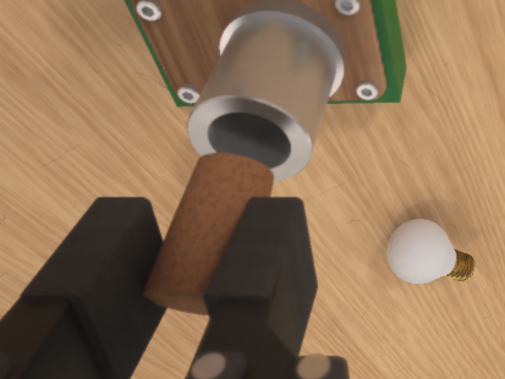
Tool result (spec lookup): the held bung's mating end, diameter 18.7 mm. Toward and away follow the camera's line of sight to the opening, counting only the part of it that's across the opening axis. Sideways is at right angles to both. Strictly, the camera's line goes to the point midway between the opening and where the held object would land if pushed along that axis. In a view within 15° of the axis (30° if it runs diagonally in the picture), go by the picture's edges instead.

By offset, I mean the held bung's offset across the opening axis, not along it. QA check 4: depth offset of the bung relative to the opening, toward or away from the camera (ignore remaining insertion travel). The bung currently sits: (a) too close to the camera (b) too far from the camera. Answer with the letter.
a

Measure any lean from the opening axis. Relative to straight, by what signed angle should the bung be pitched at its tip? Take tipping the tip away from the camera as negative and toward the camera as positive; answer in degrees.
-14.8°

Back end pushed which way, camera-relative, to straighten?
Toward the camera.

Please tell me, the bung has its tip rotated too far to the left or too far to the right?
Too far to the left.
